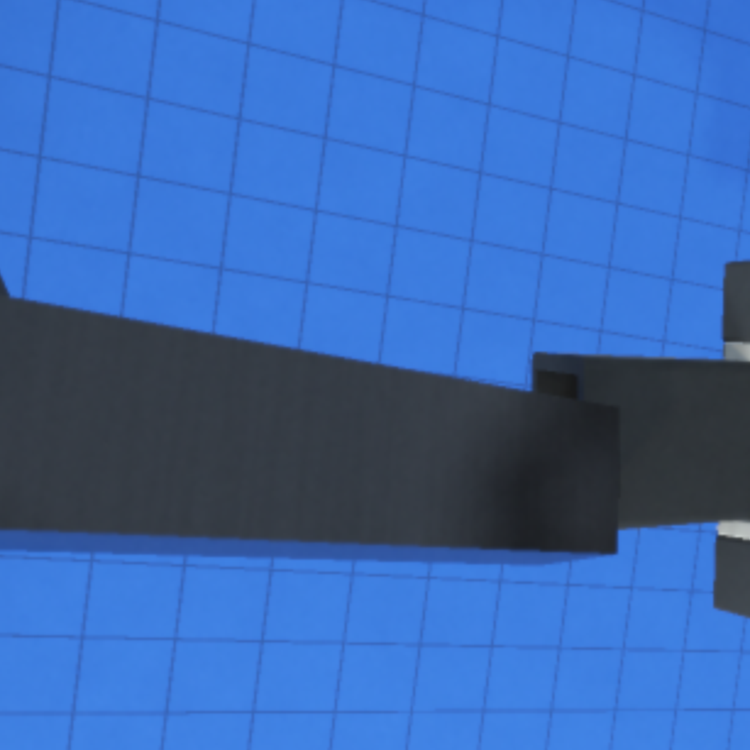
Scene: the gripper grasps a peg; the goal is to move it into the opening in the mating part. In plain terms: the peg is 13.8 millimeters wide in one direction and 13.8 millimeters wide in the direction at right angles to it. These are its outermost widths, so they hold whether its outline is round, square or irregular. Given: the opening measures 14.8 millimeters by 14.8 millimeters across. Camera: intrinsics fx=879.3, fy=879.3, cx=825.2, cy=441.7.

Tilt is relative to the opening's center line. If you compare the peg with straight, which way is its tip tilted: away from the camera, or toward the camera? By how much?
Away from the camera, 12.4 degrees
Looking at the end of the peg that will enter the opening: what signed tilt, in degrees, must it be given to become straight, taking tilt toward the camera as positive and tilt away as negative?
12.4°
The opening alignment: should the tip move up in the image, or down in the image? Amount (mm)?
Up, 5.6 mm
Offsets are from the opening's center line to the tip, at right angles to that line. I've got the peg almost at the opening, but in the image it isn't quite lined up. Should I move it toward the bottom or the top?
top
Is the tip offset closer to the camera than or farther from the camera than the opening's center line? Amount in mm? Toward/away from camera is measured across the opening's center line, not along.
Closer, 15.1 mm
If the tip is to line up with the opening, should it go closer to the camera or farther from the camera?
Farther
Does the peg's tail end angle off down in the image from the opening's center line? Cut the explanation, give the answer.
No
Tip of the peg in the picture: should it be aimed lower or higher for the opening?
higher
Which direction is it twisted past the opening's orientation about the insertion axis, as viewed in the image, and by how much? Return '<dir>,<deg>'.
counterclockwise,16.4
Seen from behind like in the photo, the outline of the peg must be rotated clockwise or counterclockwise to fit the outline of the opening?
clockwise
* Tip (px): (580, 489)
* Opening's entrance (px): (555, 437)
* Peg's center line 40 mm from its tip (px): (37, 435)
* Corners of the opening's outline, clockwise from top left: (536, 369), (577, 374), (575, 513), (535, 491)
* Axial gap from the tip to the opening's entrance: 2.4 mm
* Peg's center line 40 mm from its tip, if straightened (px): (35, 517)
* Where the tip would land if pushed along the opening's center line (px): (603, 488)
